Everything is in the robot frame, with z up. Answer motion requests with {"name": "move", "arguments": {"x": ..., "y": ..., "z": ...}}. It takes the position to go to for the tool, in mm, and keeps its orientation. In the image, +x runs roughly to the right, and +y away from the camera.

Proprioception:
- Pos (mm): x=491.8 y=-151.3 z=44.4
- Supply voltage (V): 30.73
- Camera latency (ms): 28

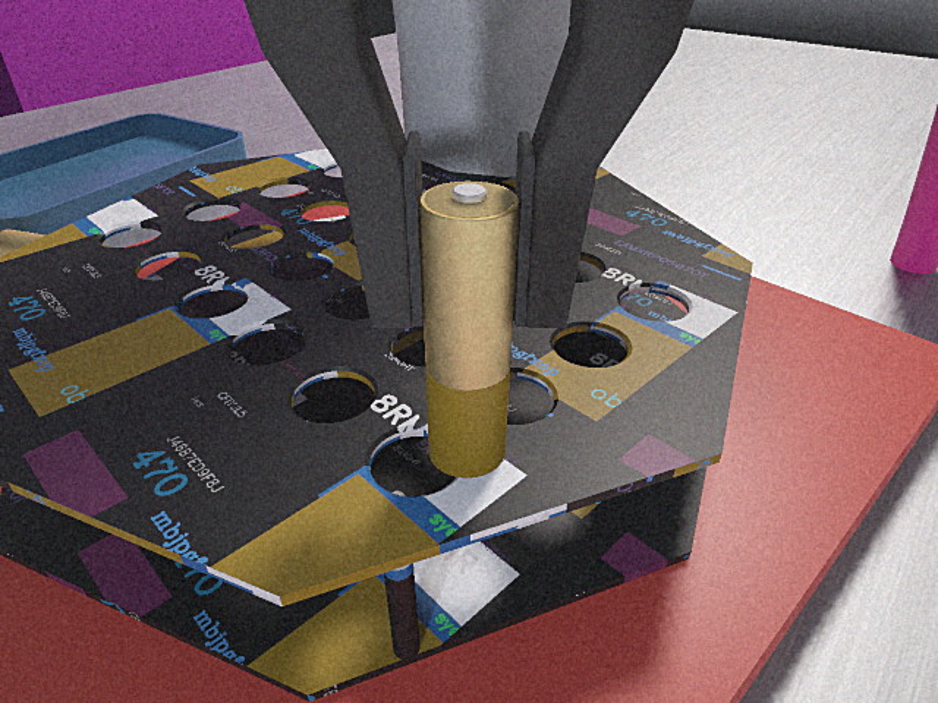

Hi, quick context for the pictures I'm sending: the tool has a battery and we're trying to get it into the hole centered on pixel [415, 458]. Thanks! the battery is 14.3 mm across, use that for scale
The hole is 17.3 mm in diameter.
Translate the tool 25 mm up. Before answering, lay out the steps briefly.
Now at x=491.8 y=-151.3 z=44.4
Move by x=0.0 y=0.0 z=25.0
x: 491.8 + 0.0 = 491.8
y: -151.3 + 0.0 = -151.3
z: 44.4 + 25.0 = 69.4
=> {"name": "move", "arguments": {"x": 491.8, "y": -151.3, "z": 69.4}}
